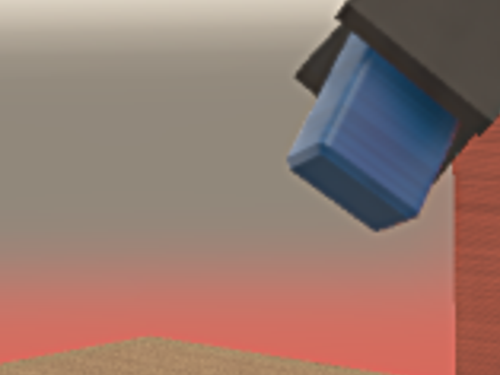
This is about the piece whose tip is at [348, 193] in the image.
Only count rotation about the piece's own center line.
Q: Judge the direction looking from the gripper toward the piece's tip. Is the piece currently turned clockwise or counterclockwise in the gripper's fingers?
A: Counterclockwise

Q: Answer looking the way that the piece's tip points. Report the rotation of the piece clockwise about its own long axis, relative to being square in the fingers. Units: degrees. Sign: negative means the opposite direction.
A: -14.2

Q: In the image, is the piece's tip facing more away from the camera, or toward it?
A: Toward

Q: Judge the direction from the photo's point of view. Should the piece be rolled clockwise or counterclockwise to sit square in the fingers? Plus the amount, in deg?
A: 14.2° counterclockwise
